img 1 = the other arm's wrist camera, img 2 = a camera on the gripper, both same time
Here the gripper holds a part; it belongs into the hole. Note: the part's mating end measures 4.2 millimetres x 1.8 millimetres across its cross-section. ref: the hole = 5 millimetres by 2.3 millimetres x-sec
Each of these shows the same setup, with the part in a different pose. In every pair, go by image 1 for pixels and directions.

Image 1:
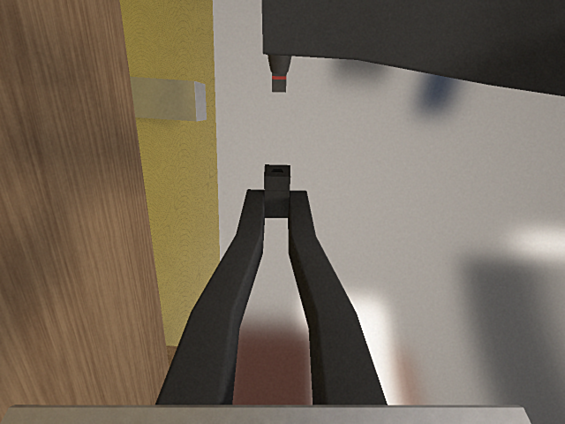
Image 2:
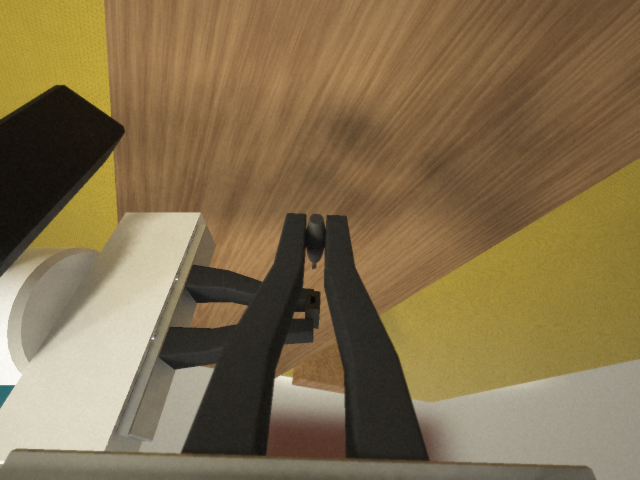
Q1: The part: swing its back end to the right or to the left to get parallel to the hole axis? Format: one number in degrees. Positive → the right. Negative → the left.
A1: 0.0
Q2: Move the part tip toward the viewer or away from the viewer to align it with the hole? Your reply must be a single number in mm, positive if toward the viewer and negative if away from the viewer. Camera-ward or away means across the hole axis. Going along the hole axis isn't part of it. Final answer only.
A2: 0.0
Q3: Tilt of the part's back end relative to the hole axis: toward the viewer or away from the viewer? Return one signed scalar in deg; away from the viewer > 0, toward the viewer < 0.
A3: 0.0
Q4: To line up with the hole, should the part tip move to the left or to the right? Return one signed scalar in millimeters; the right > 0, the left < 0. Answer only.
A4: 0.0
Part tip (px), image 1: [279, 91]
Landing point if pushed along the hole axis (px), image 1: [277, 170]
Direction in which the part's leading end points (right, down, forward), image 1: [-0.03, 0.70, 0.72]

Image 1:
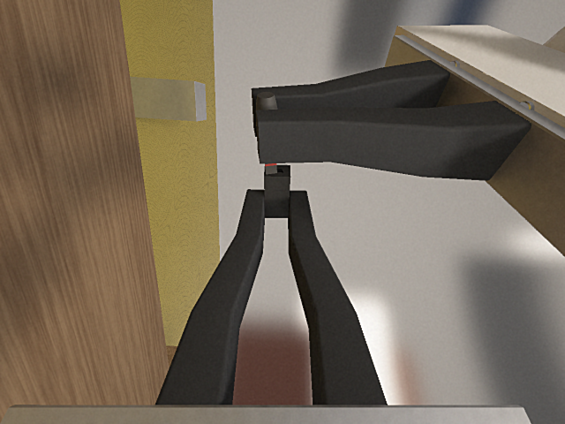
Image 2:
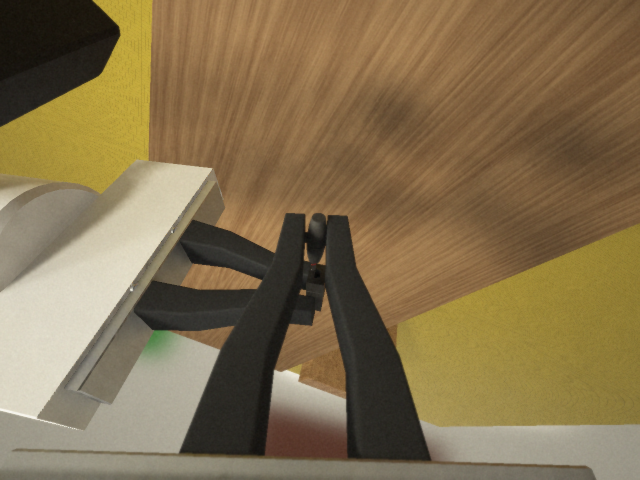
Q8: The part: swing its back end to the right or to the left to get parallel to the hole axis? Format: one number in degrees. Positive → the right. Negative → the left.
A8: 3.2
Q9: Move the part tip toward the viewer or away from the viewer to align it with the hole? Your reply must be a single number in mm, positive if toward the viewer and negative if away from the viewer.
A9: -2.2
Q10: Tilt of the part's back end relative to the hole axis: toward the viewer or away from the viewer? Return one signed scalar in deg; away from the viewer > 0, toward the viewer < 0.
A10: 0.9
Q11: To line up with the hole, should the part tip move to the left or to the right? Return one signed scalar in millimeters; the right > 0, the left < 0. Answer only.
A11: 2.4
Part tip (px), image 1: [271, 172]
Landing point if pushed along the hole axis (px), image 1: [271, 174]
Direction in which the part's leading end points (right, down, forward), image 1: [0.02, 0.71, 0.71]

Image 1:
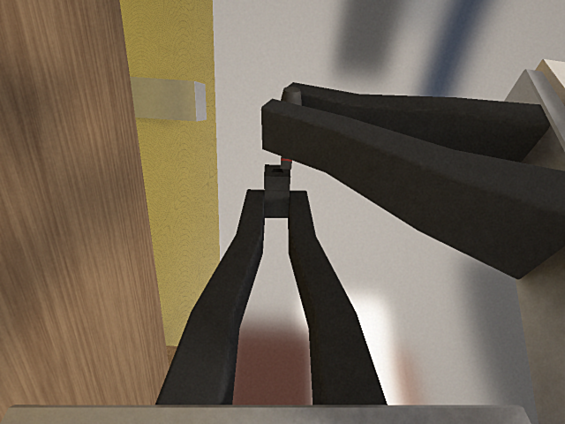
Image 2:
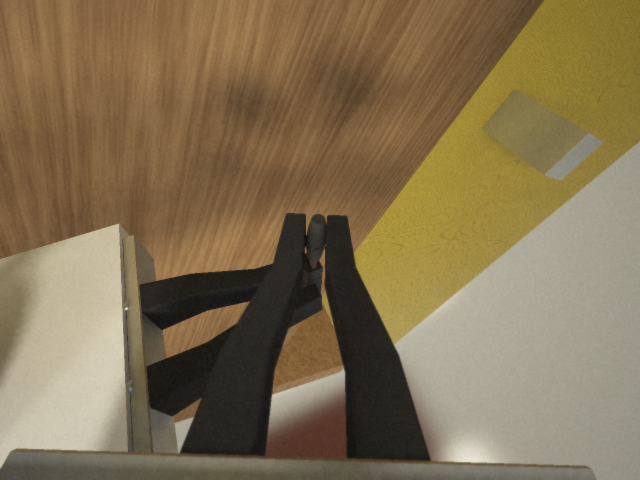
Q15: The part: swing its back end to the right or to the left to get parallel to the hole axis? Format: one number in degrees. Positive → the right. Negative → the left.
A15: -1.4
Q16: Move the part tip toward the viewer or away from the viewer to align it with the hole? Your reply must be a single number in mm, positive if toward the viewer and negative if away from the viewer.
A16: -0.2
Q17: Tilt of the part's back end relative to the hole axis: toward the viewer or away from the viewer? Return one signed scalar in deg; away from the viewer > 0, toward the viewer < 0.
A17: 2.3
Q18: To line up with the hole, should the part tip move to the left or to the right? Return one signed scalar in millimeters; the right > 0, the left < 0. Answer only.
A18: -3.2
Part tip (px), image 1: [285, 167]
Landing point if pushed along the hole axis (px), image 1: [285, 171]
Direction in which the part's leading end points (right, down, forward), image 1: [-0.06, 0.73, 0.69]

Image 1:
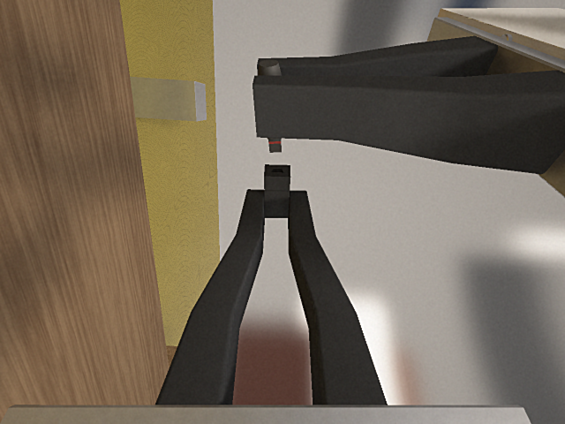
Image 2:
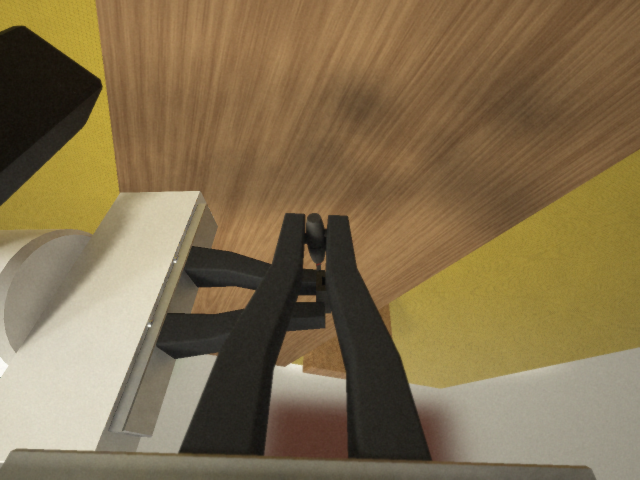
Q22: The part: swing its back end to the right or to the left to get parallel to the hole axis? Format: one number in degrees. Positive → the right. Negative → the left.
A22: 4.3
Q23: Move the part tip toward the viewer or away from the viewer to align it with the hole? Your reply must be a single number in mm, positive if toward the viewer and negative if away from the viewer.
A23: -2.5
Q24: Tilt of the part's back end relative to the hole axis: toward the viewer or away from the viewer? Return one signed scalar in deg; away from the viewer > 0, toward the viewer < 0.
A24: -4.0
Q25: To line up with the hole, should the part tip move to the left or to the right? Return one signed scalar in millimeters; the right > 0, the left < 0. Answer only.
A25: 0.7
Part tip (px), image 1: [275, 150]
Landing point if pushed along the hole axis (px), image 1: [275, 174]
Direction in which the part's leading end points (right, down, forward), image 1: [0.04, 0.65, 0.76]

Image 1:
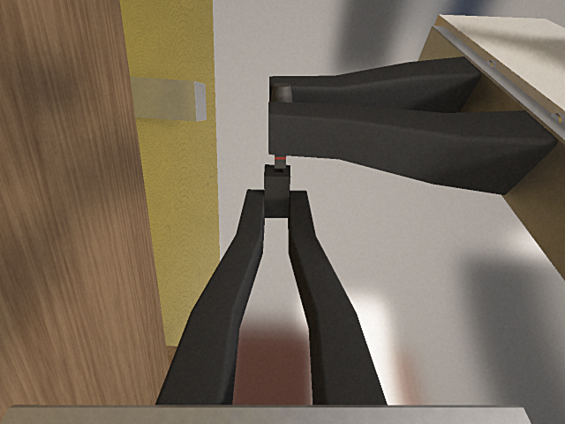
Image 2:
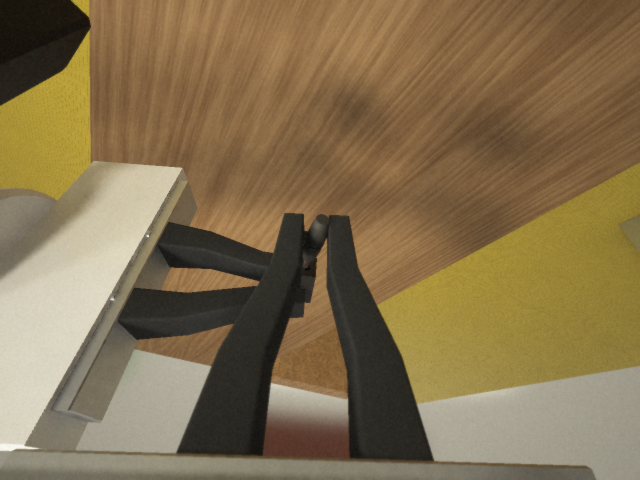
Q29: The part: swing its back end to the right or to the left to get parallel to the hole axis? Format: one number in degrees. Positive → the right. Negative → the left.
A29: 0.3
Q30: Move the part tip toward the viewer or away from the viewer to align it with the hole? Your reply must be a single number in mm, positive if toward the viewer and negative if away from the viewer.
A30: -1.1
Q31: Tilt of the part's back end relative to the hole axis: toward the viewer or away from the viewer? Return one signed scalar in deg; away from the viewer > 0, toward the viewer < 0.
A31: 7.1
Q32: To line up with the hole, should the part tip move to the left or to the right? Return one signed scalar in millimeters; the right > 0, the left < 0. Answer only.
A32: -1.0
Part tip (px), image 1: [280, 167]
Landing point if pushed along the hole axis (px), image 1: [279, 172]
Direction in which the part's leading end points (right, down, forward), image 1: [-0.03, 0.78, 0.62]

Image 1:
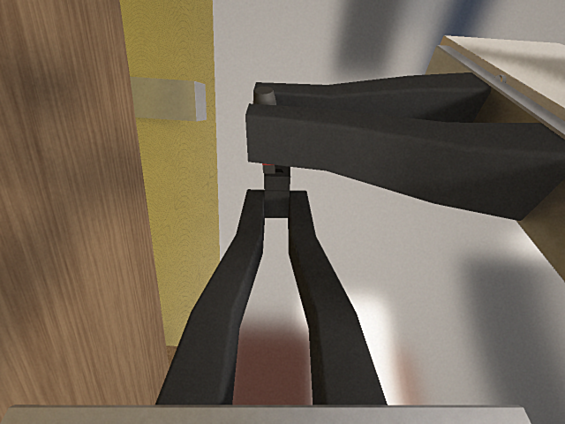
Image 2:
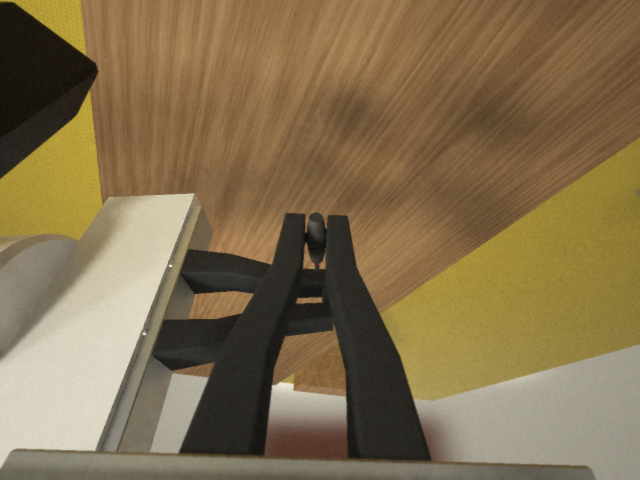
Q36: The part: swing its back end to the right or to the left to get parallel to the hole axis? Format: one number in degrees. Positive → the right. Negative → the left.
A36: 2.7
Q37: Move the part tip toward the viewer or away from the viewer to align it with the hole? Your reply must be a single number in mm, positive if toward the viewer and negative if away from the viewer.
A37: -6.7
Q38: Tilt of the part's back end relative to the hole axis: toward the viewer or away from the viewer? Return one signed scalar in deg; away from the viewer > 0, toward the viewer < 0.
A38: -2.0
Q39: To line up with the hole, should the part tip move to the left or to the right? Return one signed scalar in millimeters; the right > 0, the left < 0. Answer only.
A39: 3.0
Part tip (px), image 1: [269, 171]
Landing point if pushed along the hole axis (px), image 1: [269, 181]
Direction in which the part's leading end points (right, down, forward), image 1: [0.01, 0.67, 0.74]
